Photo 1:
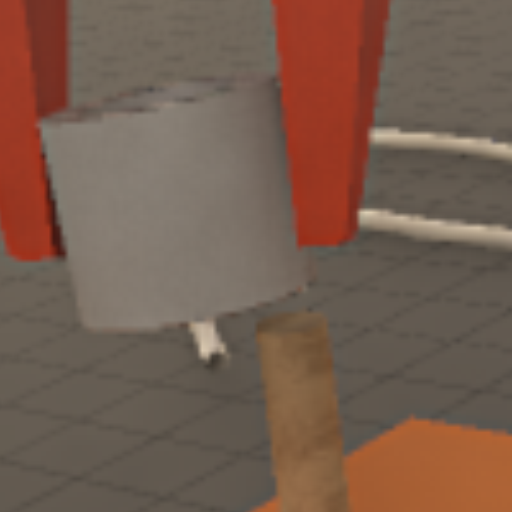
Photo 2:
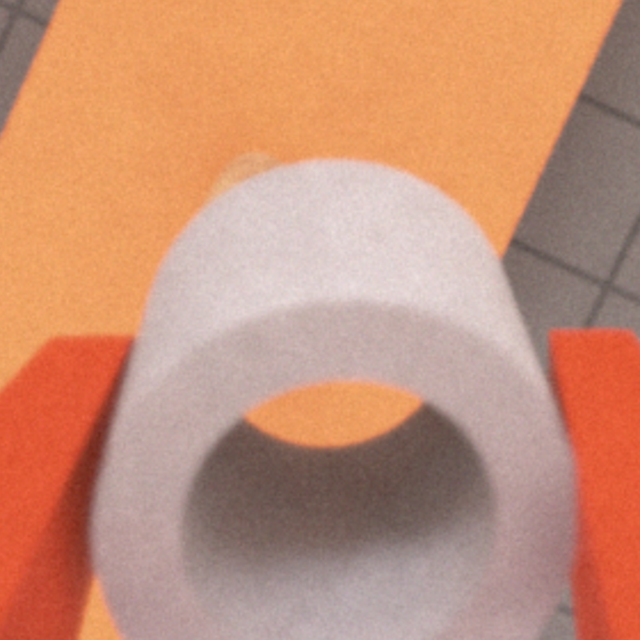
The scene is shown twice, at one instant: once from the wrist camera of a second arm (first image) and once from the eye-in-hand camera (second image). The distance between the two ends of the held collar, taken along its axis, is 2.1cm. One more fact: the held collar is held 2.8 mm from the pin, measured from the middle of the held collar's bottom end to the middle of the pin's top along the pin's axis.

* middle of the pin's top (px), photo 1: (290, 322)
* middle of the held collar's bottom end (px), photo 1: (199, 299)
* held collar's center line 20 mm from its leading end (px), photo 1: (160, 110)
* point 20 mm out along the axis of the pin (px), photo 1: (266, 133)
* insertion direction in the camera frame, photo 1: [0.13, 0.96, 0.23]
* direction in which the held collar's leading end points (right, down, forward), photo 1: [0.20, 0.97, 0.13]
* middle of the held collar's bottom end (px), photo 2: (330, 334)
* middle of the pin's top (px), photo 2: (197, 316)
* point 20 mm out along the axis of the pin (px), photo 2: (132, 454)
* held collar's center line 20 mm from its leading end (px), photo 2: (339, 512)
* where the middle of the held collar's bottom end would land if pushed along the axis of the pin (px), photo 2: (333, 319)
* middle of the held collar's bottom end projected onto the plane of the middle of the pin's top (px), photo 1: (203, 324)
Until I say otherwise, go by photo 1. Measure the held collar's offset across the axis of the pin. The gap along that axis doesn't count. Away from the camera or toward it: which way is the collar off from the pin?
away
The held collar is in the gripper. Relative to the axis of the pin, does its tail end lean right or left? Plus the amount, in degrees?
left, 4°
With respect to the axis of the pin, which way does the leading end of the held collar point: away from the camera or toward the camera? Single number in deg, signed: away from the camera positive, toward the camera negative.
-6
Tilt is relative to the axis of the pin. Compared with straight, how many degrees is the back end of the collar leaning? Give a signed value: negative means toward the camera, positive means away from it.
+6°
